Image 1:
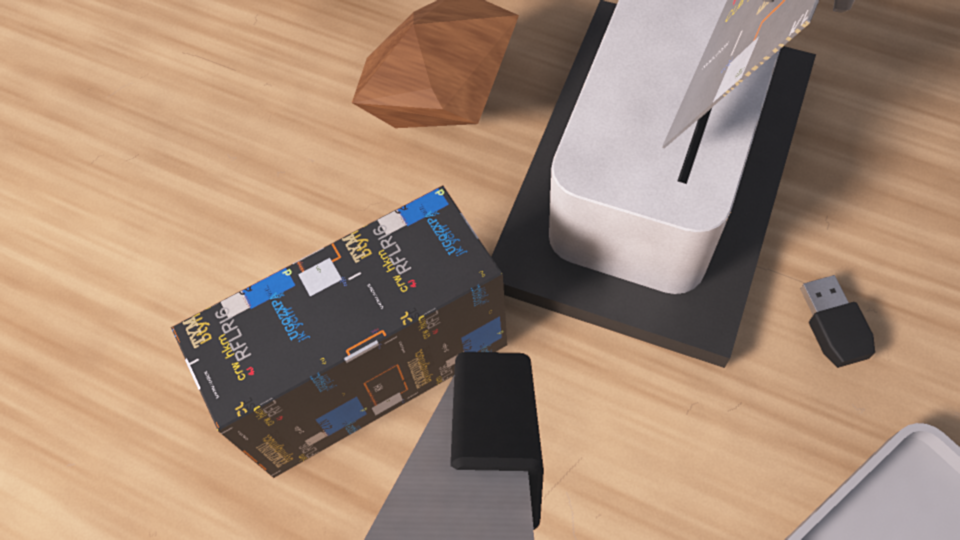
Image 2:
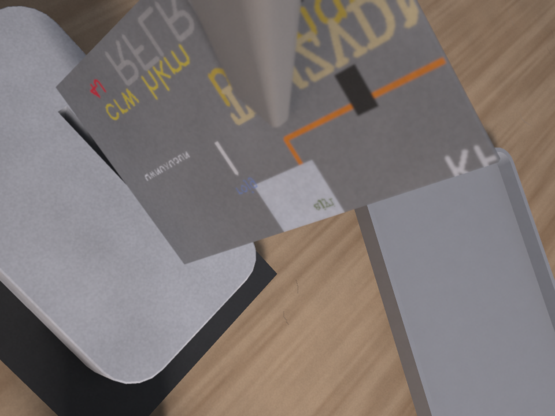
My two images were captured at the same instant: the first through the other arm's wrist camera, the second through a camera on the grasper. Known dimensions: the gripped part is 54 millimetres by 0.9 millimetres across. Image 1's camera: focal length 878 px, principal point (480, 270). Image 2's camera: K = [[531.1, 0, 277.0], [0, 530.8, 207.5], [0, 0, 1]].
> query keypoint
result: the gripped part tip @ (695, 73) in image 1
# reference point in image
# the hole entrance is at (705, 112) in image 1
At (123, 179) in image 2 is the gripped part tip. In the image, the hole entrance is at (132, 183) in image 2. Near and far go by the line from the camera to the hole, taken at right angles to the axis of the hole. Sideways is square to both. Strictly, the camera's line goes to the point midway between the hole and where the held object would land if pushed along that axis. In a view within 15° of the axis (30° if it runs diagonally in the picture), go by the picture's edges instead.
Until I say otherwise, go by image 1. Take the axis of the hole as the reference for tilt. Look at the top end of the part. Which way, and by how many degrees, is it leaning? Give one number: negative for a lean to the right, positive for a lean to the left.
-16°

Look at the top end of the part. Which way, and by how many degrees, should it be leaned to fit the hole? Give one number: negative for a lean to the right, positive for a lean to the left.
+16°

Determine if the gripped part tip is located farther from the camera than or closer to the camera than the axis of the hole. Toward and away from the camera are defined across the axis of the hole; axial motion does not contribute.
Farther

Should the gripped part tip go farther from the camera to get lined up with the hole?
No

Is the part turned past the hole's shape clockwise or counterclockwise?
clockwise

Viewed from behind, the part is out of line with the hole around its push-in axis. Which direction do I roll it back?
Counterclockwise

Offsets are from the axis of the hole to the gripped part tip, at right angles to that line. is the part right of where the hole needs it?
no

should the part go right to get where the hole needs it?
yes

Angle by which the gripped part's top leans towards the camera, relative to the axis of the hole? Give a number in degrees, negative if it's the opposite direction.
12

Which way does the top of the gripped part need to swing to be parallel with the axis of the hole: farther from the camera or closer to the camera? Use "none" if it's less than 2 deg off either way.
Farther
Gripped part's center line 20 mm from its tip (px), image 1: (722, 46)
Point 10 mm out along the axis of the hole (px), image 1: (711, 93)
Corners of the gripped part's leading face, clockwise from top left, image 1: (724, 5), (727, 6), (665, 145), (663, 143)
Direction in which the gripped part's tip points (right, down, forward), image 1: [-0.15, 0.17, 0.97]
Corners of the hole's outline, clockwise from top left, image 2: (57, 111), (66, 105), (202, 251), (195, 258)
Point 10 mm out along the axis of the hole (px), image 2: (138, 173)
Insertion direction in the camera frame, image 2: [-0.41, 0.23, 0.88]
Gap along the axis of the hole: 17 mm
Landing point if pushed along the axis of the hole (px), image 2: (114, 195)
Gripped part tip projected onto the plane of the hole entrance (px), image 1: (687, 106)

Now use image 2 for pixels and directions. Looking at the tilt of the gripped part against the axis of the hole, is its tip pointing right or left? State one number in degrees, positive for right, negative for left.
-15
